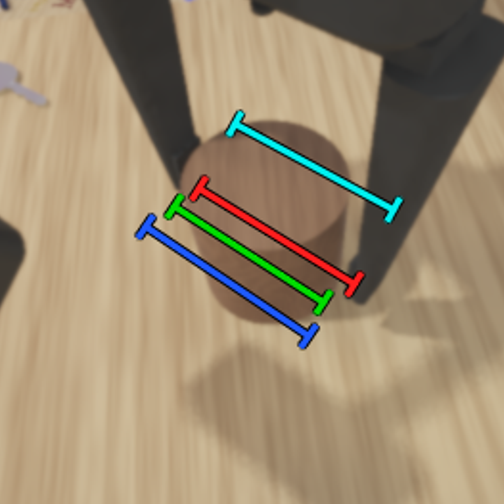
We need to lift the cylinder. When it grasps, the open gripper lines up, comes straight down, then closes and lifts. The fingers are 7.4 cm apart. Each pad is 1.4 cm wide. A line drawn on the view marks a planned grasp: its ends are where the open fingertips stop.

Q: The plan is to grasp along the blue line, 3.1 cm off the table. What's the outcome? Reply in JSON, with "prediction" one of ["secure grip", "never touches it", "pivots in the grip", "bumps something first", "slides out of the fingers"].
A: {"prediction": "slides out of the fingers"}
